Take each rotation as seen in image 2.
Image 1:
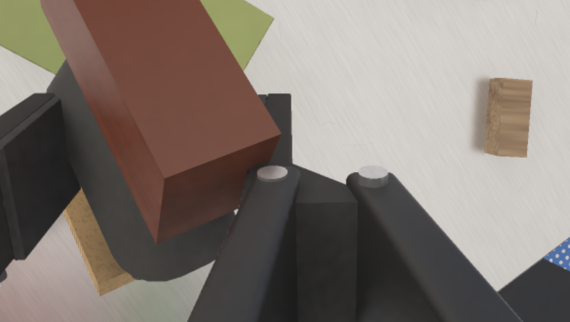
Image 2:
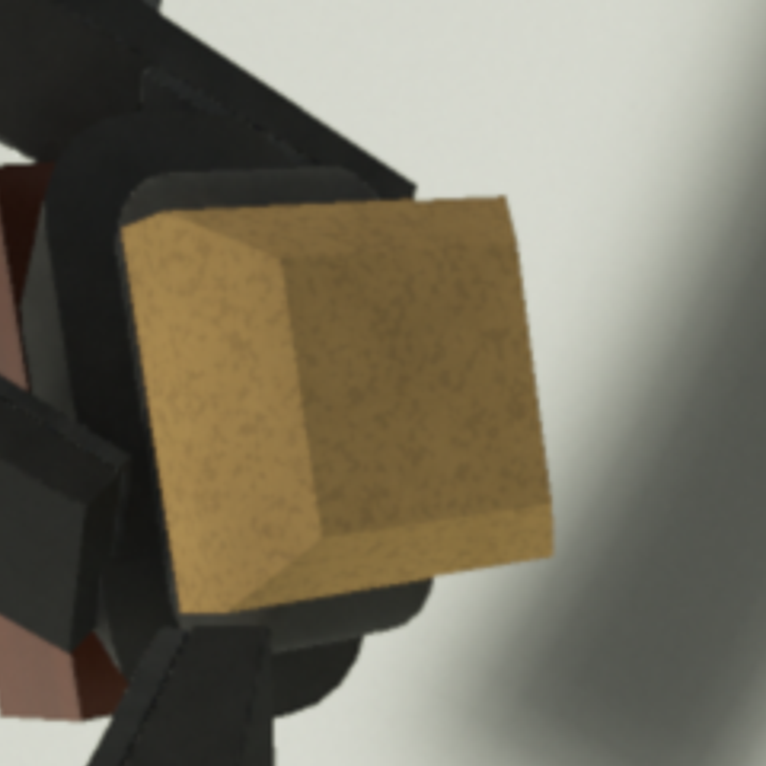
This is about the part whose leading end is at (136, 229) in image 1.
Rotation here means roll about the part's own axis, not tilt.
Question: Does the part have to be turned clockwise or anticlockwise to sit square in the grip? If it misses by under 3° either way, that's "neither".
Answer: anticlockwise

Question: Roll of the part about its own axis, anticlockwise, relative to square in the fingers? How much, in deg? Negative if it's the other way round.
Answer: -32
